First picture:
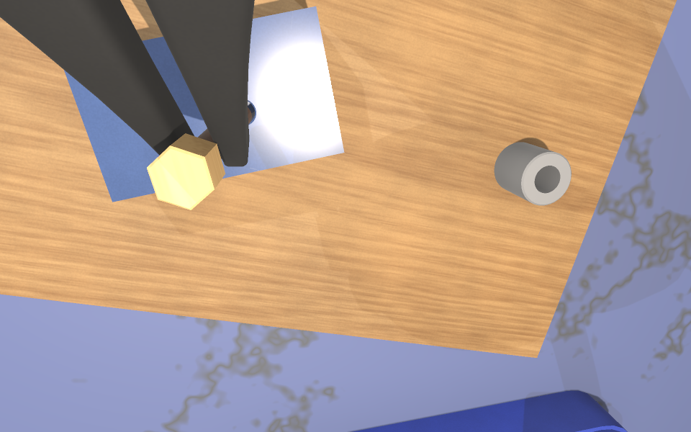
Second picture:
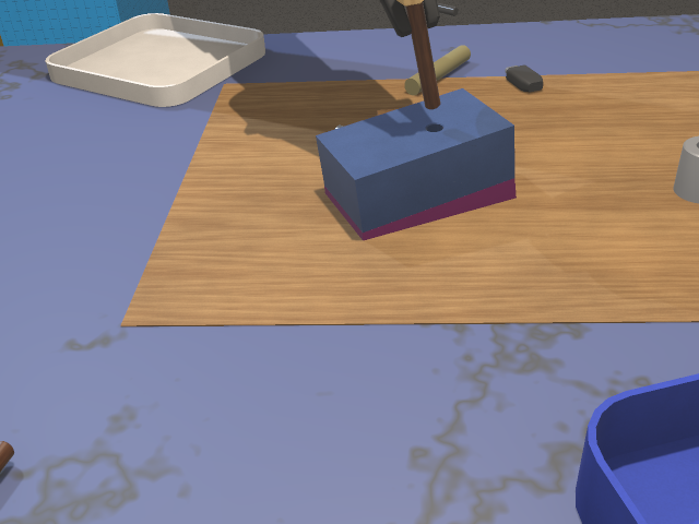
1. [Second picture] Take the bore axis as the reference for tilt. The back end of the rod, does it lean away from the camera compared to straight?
No
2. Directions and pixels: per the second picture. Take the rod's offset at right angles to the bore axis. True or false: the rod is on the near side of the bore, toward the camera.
False
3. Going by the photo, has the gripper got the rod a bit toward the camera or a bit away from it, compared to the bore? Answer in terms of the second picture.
A bit away from the camera, 0.7 mm.
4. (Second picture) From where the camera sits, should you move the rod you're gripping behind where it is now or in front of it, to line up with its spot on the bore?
In front
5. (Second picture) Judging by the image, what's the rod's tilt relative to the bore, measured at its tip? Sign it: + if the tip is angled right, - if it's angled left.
5.4°
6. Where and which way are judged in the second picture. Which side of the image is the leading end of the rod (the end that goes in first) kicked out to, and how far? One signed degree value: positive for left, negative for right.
-5.4°
